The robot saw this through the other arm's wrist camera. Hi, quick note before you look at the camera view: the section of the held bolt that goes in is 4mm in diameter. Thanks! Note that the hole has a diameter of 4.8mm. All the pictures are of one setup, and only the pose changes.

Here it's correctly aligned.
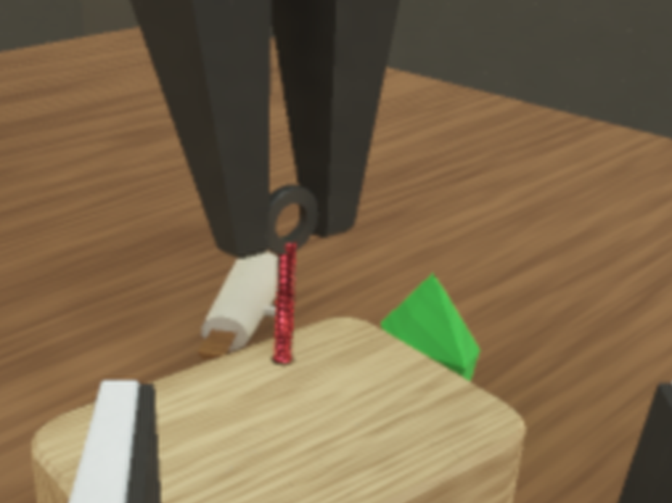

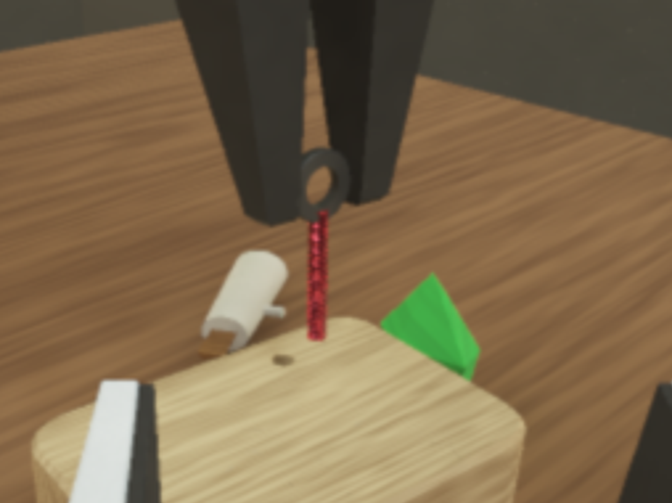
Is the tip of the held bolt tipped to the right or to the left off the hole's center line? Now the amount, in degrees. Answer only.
Right, 2°

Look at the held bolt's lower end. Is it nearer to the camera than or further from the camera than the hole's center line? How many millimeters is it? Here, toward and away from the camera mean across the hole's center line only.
Nearer, 7.6 mm

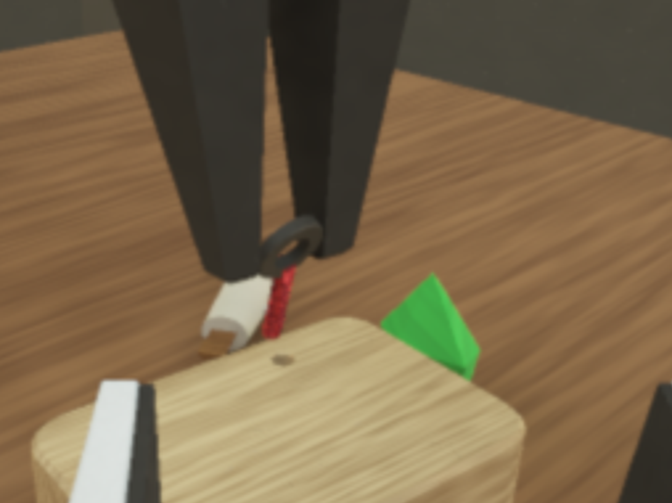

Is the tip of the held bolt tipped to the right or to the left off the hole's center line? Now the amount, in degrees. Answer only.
Left, 5°

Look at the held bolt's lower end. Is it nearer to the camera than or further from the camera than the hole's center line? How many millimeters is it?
Nearer, 1.9 mm

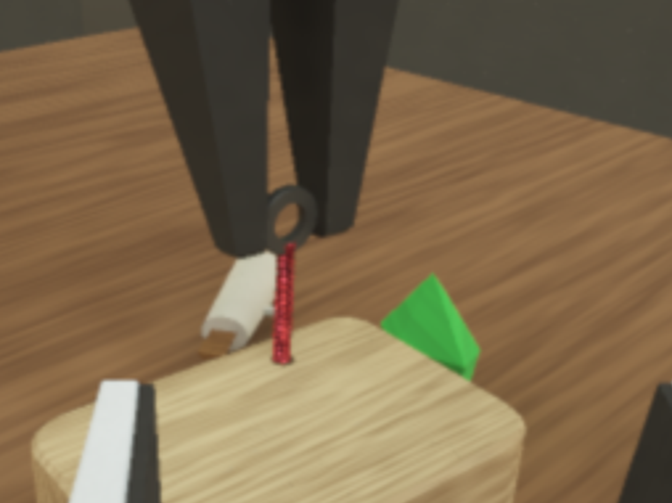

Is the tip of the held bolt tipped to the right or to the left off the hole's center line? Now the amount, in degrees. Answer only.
0°

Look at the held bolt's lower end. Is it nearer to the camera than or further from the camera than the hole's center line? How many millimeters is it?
Nearer, 0.2 mm

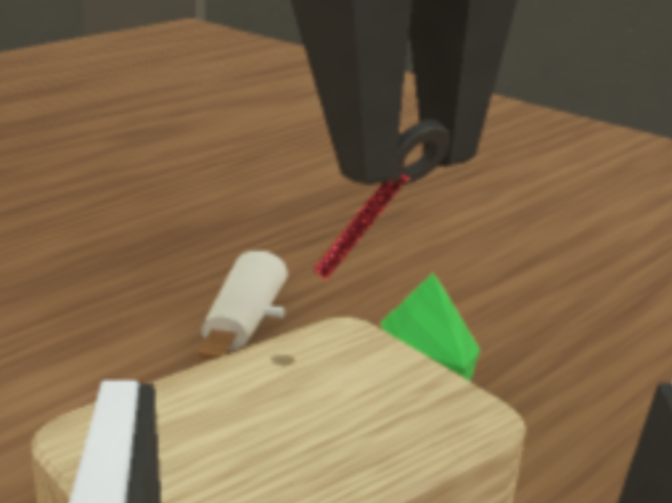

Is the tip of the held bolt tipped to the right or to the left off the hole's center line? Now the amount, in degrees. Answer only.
Left, 33°

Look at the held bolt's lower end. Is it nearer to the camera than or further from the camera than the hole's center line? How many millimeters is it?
Further, 5.1 mm

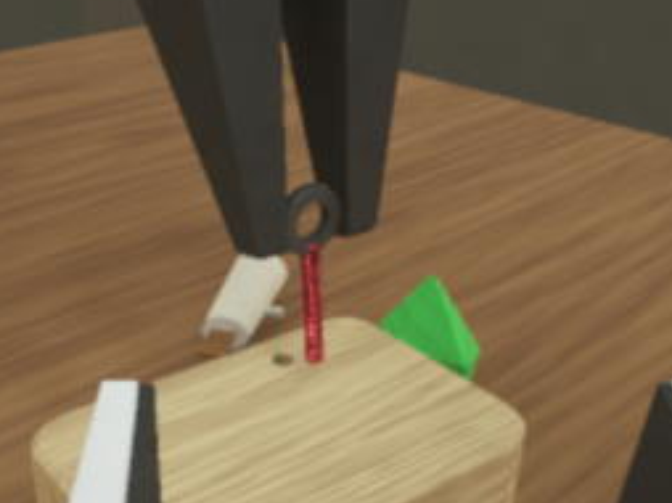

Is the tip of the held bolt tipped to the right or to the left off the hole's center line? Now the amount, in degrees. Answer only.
Right, 5°

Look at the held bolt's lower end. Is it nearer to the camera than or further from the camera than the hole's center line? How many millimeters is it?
Nearer, 4.7 mm

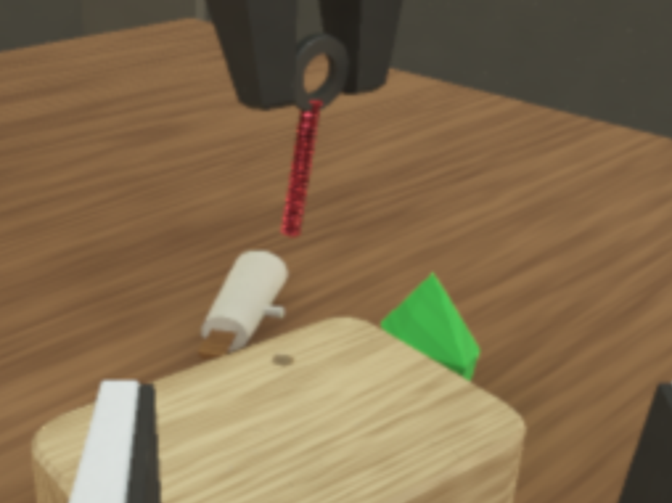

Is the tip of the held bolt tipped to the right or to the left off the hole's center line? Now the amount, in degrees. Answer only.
Left, 6°

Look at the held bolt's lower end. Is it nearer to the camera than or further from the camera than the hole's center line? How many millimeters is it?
Nearer, 0.9 mm

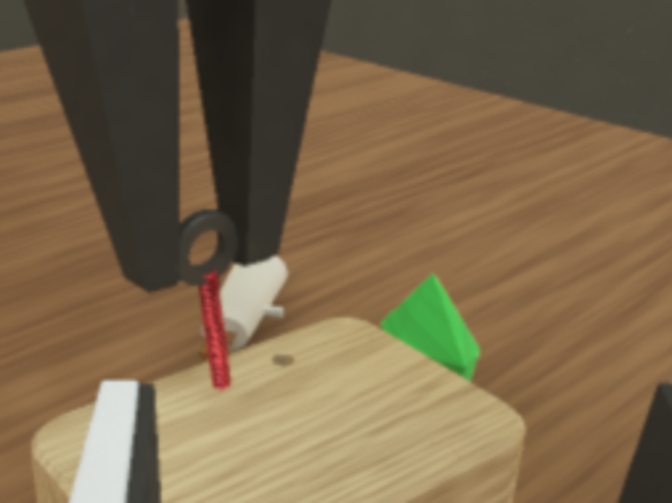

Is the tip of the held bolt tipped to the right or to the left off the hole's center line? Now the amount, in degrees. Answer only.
Right, 6°

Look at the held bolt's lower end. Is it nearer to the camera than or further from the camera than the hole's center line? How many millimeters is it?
Nearer, 15.0 mm
